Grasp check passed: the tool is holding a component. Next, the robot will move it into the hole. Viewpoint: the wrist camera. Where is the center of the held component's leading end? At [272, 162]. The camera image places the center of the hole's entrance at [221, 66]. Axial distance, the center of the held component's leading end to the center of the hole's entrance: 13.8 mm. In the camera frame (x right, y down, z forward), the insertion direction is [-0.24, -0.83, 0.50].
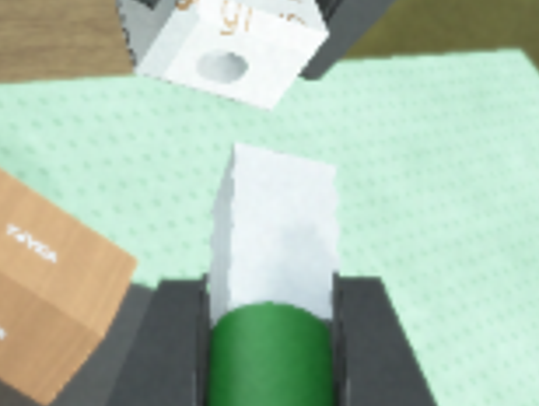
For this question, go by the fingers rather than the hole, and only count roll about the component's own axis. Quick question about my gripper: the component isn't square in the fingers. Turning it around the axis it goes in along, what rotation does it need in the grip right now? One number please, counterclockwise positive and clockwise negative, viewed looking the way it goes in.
17°

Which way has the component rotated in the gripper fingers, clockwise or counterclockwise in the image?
Clockwise

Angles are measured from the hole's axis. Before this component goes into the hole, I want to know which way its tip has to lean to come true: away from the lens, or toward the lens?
Toward the lens

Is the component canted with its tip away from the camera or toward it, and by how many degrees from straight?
Tip away from the camera, 12°

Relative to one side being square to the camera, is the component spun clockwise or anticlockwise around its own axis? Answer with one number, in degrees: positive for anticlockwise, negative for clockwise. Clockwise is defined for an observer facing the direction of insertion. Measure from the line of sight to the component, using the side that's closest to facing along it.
-16

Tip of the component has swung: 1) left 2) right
2

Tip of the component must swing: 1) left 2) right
1

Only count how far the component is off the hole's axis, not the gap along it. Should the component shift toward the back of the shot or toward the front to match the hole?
Toward the front

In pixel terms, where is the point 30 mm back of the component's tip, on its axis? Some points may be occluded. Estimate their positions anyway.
[271, 345]

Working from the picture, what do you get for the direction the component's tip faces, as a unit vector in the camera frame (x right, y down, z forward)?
[0.02, -0.77, 0.64]

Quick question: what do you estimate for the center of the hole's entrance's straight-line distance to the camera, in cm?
15.1 cm

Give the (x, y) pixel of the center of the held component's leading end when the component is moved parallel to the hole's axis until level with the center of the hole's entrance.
[246, 82]

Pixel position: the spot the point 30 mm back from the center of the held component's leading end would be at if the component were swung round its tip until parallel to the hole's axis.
[340, 365]
